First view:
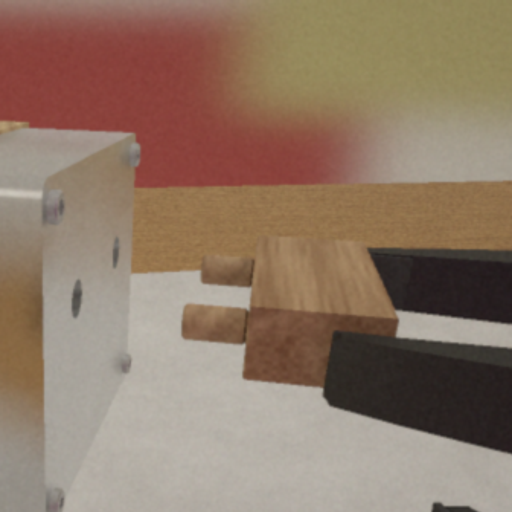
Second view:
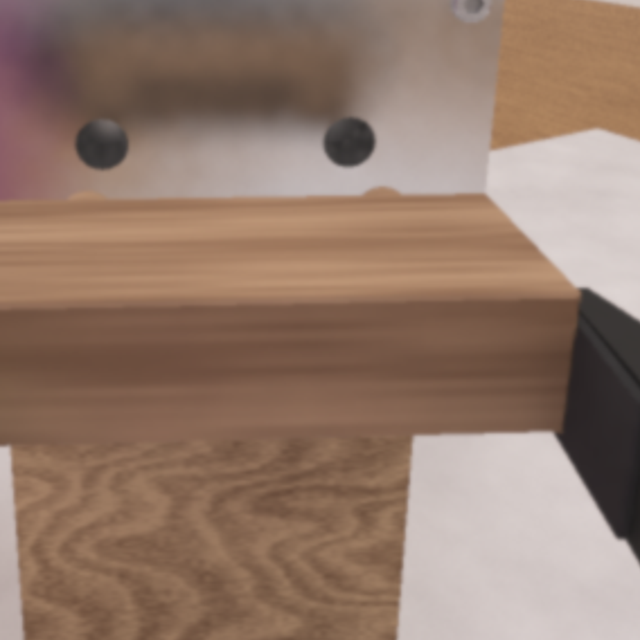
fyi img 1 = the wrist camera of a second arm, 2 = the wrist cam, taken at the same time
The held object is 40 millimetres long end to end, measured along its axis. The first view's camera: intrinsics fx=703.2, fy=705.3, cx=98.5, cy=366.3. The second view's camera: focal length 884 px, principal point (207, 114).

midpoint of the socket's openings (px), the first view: (98, 273)
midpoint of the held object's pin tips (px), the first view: (193, 292)
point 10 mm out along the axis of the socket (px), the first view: (139, 277)
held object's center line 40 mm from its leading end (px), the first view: (372, 306)
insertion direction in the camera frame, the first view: [-0.97, -0.11, 0.20]
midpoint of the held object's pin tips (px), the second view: (235, 212)
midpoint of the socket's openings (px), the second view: (226, 143)
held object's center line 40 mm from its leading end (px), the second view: (265, 371)
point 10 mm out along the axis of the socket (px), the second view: (230, 164)
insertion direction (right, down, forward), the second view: [-0.04, -0.28, 0.96]
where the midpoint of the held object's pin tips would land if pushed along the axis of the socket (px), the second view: (225, 158)
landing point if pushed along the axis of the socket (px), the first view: (98, 283)
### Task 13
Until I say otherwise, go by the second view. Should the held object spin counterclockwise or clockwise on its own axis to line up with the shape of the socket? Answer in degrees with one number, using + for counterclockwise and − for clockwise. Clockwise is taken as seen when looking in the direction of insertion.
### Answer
0
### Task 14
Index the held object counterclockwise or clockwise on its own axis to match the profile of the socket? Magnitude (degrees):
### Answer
0 deg
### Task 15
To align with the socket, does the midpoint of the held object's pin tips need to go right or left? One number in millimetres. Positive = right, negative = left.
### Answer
0.6
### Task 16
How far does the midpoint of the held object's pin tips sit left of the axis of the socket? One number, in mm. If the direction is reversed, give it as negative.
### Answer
0.6
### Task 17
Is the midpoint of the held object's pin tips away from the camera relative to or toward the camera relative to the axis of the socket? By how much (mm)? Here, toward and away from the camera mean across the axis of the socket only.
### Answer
away, 2.5 mm
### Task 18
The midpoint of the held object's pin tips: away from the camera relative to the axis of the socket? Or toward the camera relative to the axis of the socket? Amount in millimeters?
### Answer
away, 2.5 mm
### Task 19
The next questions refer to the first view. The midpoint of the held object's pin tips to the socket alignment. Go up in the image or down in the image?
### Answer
up
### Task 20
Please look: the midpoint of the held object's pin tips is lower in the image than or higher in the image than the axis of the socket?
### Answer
lower
